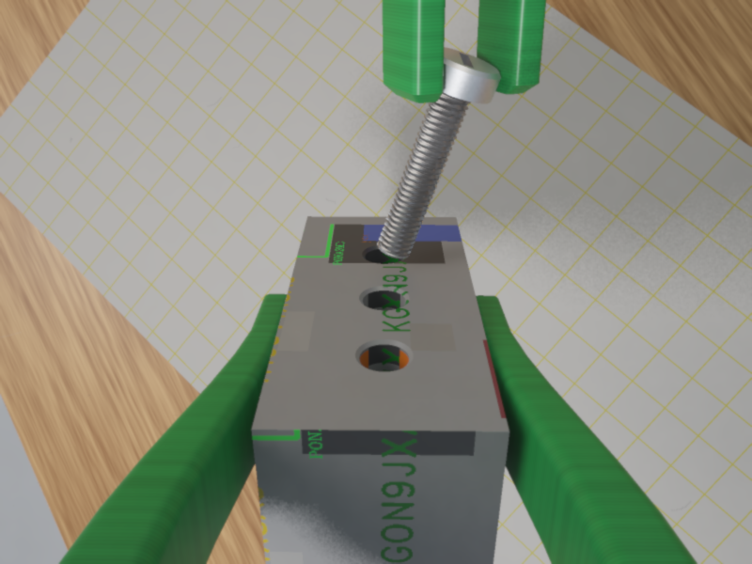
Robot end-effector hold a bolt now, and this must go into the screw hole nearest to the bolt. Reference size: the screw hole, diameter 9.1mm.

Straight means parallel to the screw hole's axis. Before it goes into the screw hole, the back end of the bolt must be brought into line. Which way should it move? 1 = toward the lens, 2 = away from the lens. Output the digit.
2
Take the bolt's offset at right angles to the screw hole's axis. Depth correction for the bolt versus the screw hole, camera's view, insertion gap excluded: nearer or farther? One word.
farther
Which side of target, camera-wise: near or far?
Near.
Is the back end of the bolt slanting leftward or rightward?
It slants rightward.
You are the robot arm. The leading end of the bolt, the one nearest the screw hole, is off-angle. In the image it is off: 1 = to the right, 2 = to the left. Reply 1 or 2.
2
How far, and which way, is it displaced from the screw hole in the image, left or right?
2.1 mm right
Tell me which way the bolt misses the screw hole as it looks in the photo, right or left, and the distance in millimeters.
Right, 2.1 millimeters
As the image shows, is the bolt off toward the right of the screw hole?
Yes
